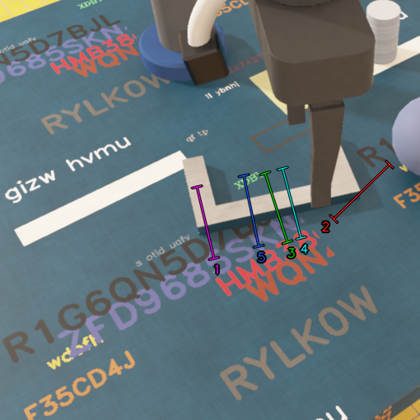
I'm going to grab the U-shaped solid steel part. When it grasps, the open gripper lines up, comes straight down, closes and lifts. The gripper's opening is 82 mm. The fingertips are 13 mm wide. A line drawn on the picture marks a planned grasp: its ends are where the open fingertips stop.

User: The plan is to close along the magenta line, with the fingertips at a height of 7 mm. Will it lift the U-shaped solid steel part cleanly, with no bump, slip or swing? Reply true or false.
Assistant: false
